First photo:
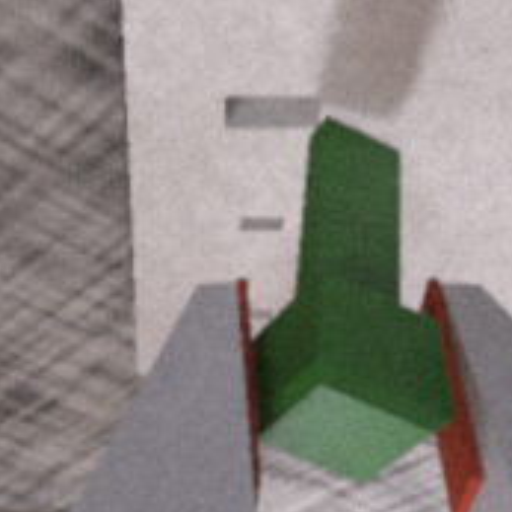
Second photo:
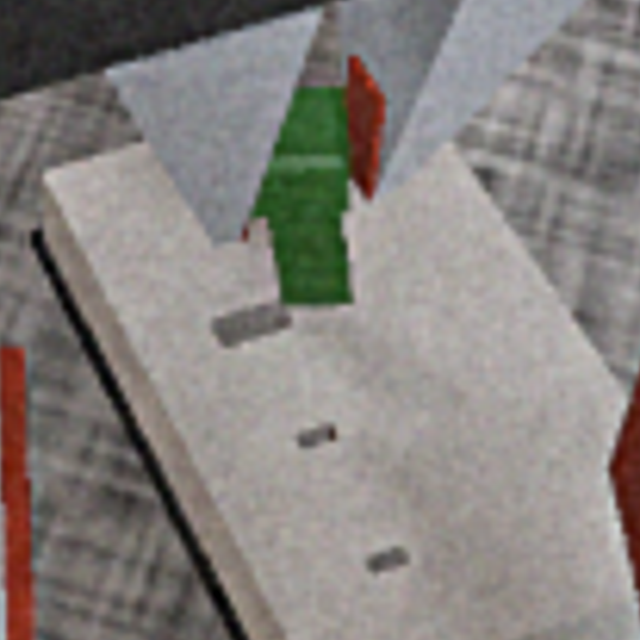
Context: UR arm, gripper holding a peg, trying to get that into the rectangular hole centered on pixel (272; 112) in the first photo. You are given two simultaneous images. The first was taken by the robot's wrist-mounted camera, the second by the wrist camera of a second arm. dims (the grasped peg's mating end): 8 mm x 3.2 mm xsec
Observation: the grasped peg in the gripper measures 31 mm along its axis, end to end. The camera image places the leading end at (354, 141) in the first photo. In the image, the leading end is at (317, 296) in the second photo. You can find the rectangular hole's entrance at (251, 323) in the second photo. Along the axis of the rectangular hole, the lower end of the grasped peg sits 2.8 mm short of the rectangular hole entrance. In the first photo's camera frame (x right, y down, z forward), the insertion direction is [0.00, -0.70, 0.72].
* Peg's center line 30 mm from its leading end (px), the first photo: (342, 425)
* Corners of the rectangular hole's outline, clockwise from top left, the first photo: (225, 95), (322, 95), (318, 128), (224, 128)
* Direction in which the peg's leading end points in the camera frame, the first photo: [0.16, -0.66, 0.73]
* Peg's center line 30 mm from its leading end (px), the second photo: (291, 128)
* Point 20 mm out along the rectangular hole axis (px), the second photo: (261, 211)
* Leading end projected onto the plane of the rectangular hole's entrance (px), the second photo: (315, 311)
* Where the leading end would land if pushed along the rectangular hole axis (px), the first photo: (351, 120)
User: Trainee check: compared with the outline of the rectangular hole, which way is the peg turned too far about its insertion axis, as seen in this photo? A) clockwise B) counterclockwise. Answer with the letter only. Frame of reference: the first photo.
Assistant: A
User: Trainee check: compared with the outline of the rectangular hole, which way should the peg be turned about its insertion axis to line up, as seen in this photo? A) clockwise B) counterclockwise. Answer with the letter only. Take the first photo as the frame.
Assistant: B
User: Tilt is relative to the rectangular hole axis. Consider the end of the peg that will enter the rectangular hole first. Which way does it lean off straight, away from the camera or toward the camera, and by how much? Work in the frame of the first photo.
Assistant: Away from the camera, 4.0°
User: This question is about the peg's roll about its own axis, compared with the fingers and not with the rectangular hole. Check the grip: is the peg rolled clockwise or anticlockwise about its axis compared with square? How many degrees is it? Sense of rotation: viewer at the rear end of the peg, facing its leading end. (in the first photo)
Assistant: Clockwise, 25.9°
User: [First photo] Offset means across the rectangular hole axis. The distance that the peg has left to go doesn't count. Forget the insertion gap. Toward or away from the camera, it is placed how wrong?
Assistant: Too far away from the camera
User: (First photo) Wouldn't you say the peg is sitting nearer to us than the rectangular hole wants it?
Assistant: No
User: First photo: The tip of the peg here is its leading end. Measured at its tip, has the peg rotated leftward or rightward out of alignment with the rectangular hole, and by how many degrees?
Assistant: Rightward, 8.7°
